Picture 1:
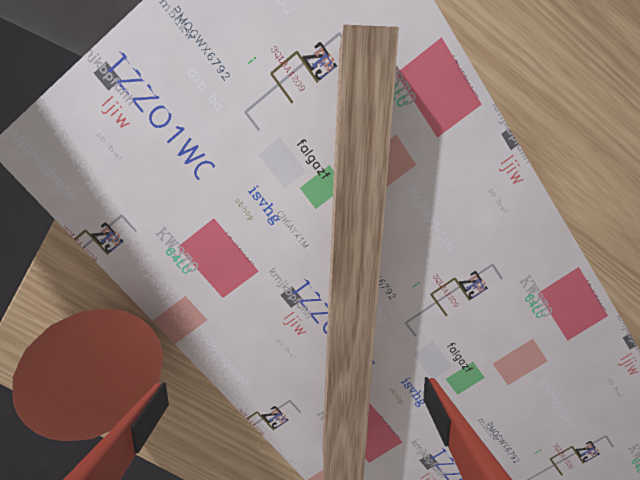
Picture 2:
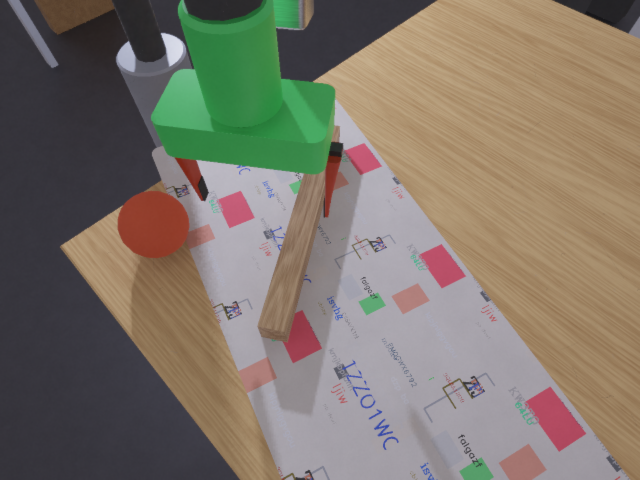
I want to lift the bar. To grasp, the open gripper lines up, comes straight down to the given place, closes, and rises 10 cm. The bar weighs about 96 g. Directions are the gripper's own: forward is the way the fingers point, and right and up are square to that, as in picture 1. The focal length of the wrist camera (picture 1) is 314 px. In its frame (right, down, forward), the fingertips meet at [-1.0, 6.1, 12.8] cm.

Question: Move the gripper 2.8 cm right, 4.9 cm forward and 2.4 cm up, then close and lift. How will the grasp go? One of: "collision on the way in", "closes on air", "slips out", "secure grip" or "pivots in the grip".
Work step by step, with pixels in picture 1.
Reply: Open fingertips: [255, 290] and [446, 286]
Their height above the table: 1.9 cm
Way in: clear.
The fingers overlap it by 0.8 cm from their tips.
Width at the pads: 2.3 cm
Once gripped, the pads press on it head-on.
Weight: about 96 g
Center of mass: [352, 281], 0.2 cm horizontally from the middle of where it's gripped
The pads can hold that.
Answer: secure grip
